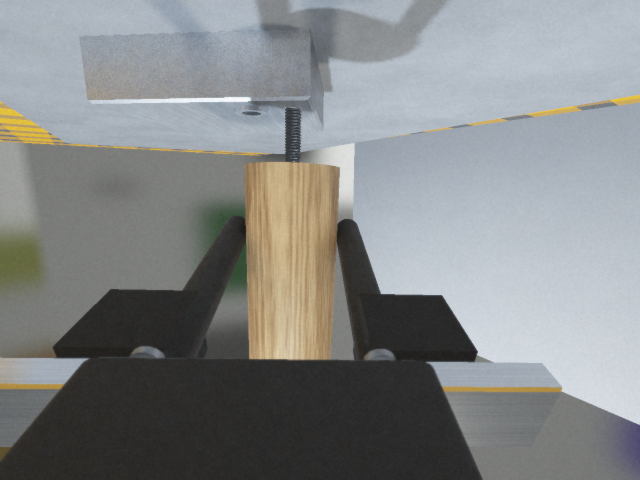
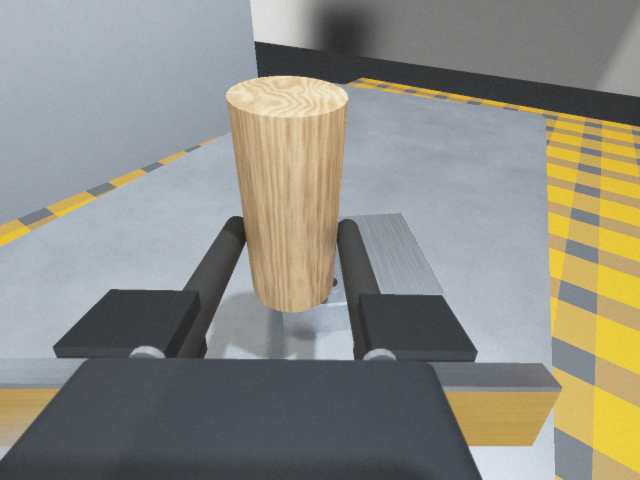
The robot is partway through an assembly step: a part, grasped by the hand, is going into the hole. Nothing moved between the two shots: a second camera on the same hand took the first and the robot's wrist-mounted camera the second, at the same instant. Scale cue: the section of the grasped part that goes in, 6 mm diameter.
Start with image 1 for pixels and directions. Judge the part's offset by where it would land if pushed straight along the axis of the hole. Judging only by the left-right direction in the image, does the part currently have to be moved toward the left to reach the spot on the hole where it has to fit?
Yes
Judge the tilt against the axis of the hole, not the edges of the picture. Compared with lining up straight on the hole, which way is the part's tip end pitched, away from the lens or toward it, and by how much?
Away from the lens, 2°
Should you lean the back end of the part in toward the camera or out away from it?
away
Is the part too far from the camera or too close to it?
Too close to the camera, by 19.0 mm.
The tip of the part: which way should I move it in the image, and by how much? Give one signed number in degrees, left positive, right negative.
2°
